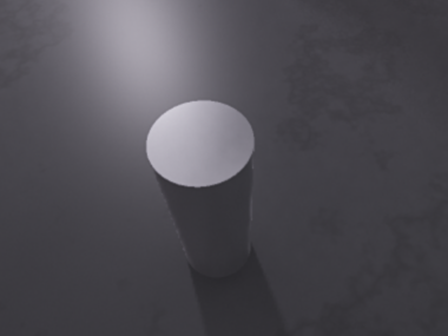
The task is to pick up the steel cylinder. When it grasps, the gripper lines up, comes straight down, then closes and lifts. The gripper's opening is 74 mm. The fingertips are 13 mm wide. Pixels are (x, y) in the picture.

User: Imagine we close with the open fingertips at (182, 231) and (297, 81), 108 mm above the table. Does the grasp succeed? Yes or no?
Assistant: No
